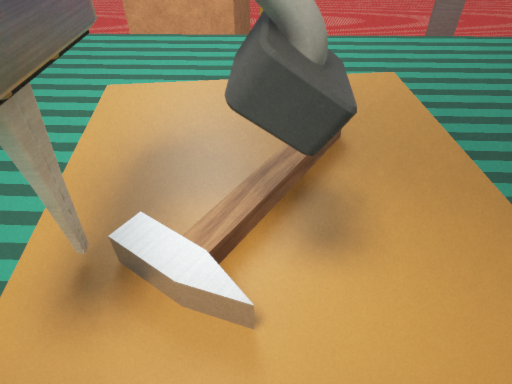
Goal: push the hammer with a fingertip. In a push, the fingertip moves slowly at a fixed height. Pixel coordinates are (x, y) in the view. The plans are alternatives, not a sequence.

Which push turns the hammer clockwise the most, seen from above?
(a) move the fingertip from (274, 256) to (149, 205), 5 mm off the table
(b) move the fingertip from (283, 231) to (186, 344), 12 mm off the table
(b)

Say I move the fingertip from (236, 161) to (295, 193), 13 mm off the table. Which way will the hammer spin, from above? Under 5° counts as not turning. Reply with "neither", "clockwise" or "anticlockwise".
clockwise

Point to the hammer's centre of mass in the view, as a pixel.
(188, 252)

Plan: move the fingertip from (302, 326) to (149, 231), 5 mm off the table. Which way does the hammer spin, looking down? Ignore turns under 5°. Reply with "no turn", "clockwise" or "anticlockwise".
anticlockwise

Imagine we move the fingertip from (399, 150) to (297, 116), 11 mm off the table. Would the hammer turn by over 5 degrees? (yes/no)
yes

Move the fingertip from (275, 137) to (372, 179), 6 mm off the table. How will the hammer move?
It slides, and turns clockwise by about 30° (seen from above).

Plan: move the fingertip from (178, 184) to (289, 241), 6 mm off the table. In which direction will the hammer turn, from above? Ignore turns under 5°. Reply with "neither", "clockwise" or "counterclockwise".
clockwise

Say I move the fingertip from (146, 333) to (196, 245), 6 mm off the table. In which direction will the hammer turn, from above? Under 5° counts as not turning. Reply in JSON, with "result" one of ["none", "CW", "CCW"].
{"result": "none"}

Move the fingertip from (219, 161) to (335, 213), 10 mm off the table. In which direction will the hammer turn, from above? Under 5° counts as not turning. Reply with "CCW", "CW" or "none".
CW

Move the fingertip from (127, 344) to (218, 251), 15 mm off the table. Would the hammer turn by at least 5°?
Yes.

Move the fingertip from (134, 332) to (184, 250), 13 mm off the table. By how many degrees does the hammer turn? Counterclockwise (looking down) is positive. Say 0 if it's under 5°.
0

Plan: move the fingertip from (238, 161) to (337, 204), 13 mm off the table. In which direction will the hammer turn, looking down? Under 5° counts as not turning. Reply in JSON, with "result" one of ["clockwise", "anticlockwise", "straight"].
{"result": "clockwise"}

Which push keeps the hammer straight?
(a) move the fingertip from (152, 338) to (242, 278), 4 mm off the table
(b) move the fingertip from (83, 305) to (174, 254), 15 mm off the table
(b)
